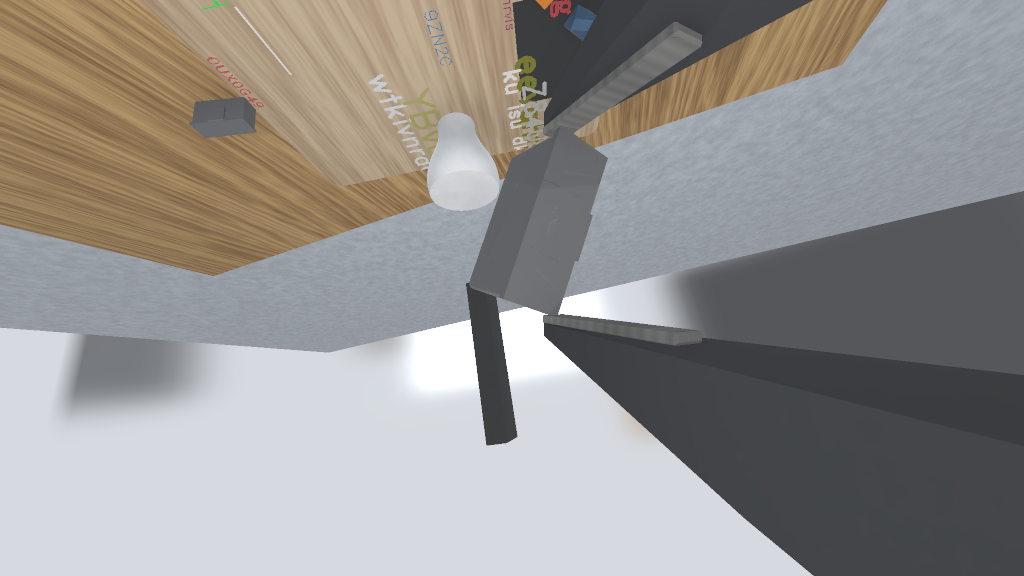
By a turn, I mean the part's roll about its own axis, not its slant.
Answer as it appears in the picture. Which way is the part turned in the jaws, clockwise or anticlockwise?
Clockwise

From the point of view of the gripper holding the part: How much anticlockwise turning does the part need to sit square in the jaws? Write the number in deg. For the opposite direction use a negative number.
18

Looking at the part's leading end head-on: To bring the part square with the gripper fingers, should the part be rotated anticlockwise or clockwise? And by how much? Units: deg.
Clockwise, 18 degrees
